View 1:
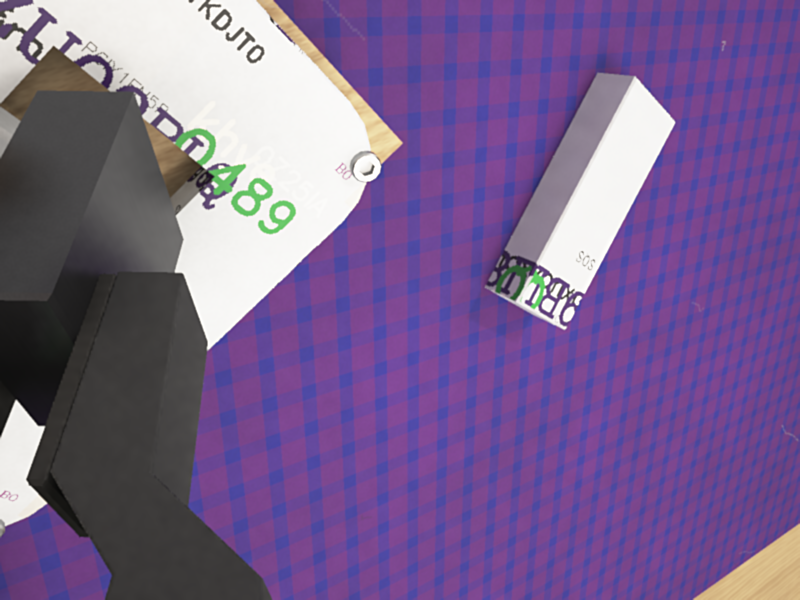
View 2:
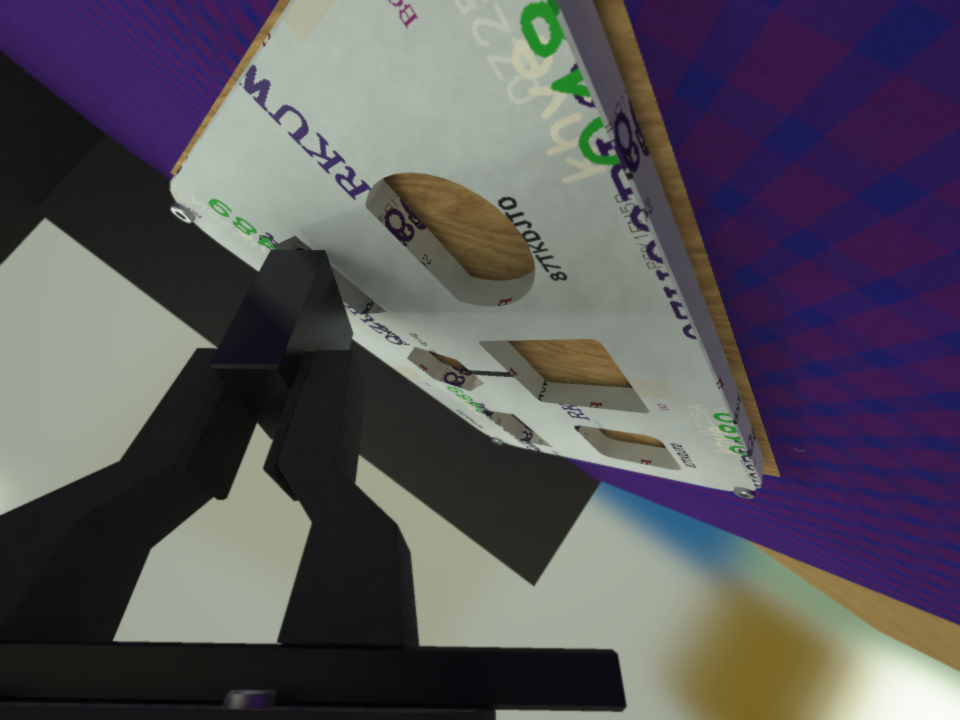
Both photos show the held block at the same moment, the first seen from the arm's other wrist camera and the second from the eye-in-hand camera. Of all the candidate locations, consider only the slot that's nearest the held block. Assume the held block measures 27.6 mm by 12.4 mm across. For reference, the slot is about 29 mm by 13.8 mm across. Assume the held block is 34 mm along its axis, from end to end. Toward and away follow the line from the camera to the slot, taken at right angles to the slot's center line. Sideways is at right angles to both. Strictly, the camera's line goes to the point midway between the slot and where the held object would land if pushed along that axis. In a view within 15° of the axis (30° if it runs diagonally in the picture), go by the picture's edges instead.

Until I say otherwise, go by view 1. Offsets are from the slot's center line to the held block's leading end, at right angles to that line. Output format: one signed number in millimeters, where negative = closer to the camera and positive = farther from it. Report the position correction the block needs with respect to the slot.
-0.9

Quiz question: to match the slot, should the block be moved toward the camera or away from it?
Toward it

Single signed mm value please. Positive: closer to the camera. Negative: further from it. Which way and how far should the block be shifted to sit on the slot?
0.9

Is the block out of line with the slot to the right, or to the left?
right

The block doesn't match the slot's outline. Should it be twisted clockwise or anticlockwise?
anticlockwise

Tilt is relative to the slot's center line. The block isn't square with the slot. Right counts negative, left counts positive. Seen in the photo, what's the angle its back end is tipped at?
19°

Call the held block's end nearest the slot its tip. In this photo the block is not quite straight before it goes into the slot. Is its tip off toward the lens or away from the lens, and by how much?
Toward the lens, 19°

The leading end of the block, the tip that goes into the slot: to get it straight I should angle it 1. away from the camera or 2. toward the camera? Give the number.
1
